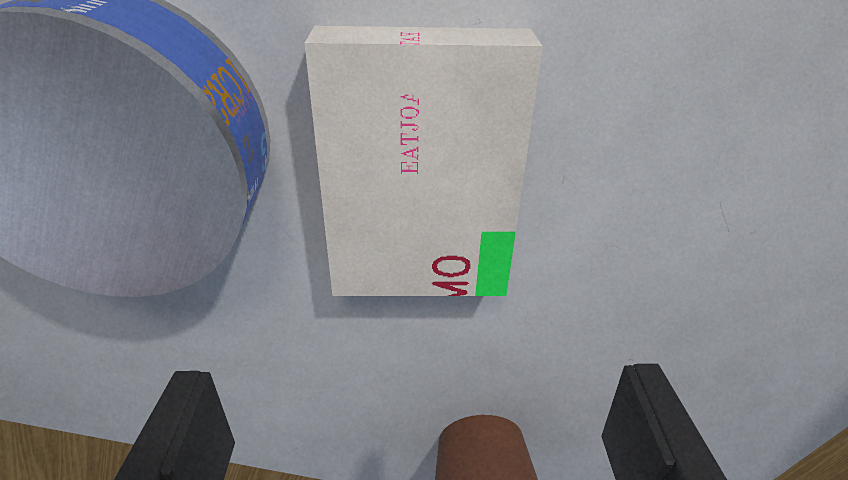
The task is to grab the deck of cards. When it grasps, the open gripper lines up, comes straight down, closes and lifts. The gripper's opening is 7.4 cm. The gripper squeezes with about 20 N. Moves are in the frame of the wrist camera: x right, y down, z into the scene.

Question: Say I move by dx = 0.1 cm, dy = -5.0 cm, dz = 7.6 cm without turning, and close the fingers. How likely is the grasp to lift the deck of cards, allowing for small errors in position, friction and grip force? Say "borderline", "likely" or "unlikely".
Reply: likely
